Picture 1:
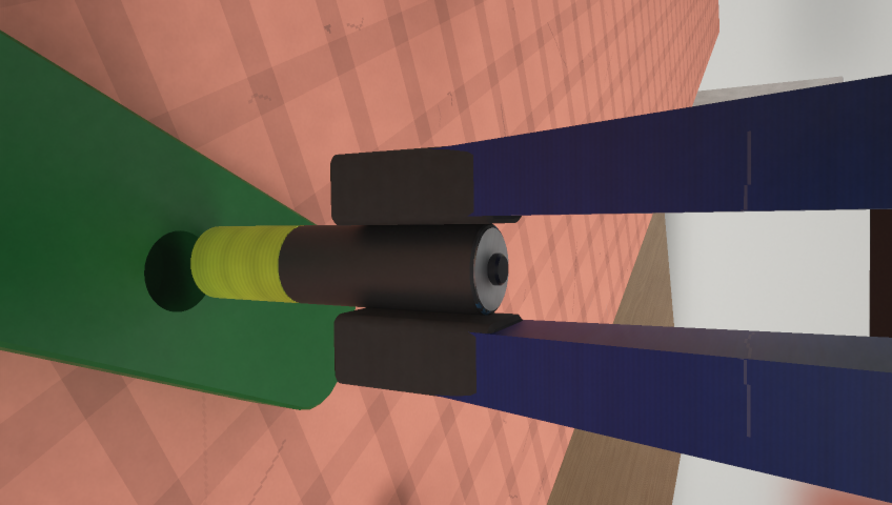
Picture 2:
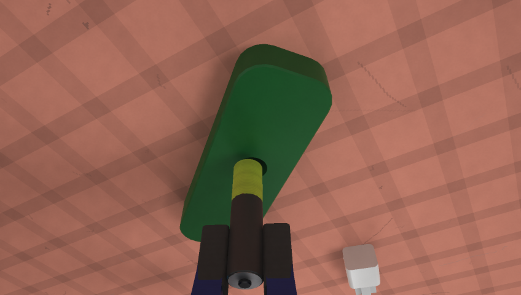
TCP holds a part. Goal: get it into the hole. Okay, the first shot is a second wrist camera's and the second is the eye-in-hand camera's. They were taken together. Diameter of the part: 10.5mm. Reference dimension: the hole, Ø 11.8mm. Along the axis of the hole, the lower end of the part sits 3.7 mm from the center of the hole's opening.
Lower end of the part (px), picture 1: (218, 262)
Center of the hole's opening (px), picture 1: (180, 271)
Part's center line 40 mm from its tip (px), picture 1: (461, 268)
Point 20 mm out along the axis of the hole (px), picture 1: (285, 275)
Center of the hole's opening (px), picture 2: (251, 168)
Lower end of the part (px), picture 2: (248, 168)
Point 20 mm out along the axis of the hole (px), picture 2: (251, 210)
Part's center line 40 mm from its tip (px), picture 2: (245, 268)
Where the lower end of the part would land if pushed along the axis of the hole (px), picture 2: (248, 161)
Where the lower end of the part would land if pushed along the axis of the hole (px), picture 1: (200, 261)
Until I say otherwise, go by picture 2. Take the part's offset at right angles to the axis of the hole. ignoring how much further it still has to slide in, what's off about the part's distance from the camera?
it's too close
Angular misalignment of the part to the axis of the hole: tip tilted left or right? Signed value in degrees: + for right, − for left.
0
